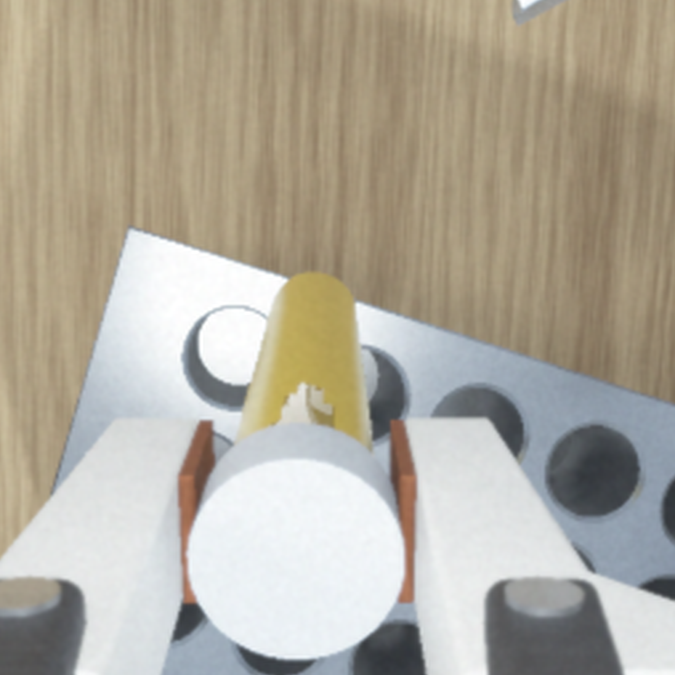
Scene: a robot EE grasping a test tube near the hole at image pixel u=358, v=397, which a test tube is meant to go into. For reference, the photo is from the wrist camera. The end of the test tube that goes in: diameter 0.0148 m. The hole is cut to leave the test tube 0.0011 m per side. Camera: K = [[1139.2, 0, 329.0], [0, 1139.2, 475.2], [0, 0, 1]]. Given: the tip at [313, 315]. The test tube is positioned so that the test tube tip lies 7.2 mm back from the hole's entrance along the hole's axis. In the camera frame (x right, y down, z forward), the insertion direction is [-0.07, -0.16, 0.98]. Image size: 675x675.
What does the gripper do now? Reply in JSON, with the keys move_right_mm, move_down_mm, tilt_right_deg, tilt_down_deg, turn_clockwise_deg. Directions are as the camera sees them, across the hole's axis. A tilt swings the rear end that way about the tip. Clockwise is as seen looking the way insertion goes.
{"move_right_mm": 8.3, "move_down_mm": 14.7, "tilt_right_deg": 4, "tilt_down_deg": -10, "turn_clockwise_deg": 0}

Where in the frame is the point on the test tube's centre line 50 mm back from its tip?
[308, 391]

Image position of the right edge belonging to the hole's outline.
[406, 397]

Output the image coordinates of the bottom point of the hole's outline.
[358, 444]

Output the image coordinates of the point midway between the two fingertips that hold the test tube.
[302, 475]

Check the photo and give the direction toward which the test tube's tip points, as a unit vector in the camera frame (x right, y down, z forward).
[0.00, -0.33, 0.95]

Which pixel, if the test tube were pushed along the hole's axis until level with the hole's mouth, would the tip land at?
[311, 314]
